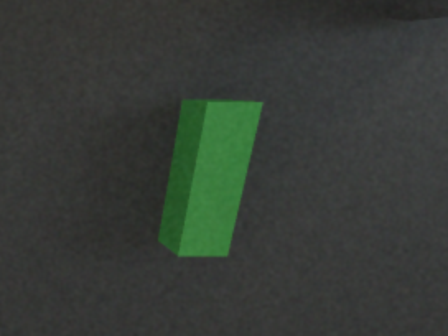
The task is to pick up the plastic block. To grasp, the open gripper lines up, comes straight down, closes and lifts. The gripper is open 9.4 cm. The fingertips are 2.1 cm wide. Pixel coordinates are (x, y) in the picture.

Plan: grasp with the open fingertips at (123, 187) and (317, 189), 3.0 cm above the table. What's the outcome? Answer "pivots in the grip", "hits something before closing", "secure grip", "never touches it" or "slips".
never touches it
